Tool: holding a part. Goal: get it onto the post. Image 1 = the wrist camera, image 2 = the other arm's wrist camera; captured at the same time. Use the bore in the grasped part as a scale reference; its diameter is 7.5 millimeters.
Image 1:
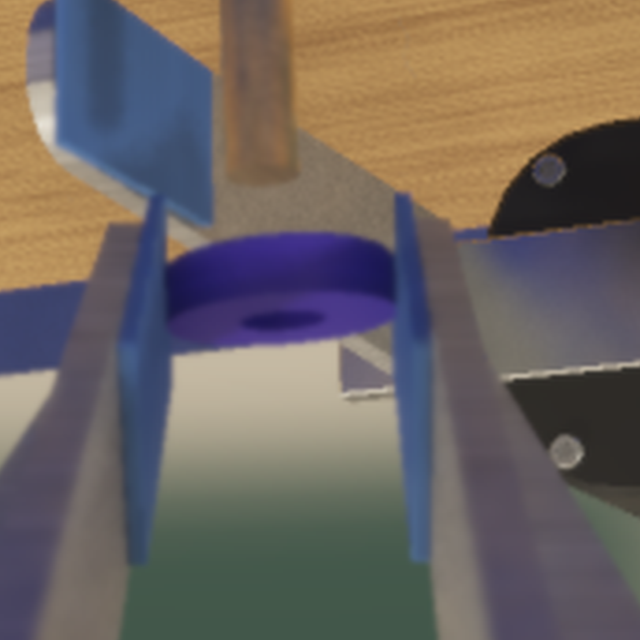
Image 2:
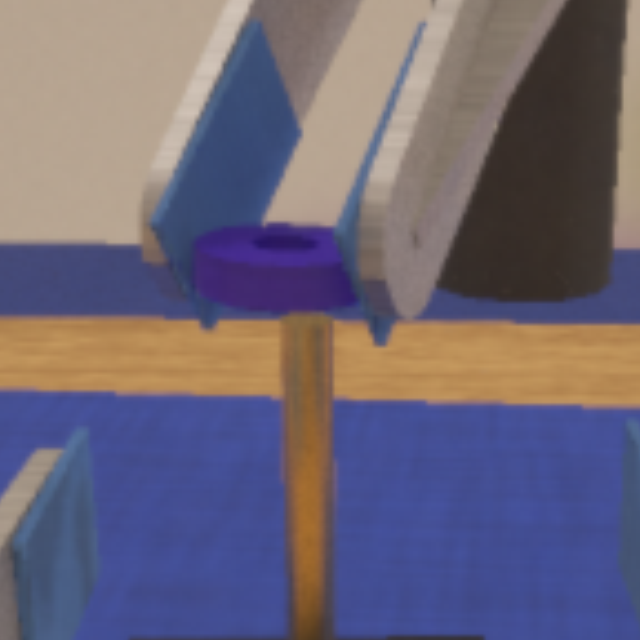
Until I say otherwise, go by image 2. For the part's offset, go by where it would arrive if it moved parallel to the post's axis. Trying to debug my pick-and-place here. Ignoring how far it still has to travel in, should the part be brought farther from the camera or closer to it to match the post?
Farther

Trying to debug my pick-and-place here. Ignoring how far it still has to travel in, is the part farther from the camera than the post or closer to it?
Closer

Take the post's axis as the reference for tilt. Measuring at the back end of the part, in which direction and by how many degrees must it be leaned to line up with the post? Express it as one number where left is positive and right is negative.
+2°
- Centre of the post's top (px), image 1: (262, 175)
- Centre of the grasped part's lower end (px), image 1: (278, 262)
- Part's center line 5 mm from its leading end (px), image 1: (282, 320)
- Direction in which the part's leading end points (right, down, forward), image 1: [-0.08, -0.96, 0.26]
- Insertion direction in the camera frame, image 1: [-0.05, -0.96, 0.26]
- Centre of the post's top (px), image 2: (306, 319)
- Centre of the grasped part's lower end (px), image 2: (285, 288)
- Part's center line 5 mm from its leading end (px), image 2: (285, 243)
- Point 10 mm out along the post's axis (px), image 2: (304, 234)
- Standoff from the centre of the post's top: 5.5 mm
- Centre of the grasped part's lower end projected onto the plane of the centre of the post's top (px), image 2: (286, 337)
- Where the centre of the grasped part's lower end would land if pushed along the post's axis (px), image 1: (276, 200)
